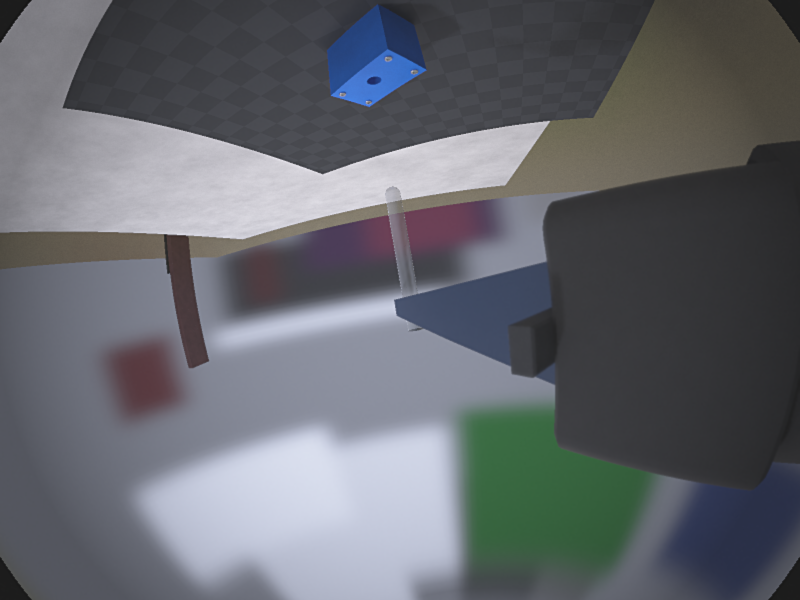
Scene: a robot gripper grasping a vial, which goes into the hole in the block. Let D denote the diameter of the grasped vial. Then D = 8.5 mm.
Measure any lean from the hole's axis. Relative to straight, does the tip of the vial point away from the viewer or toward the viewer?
away
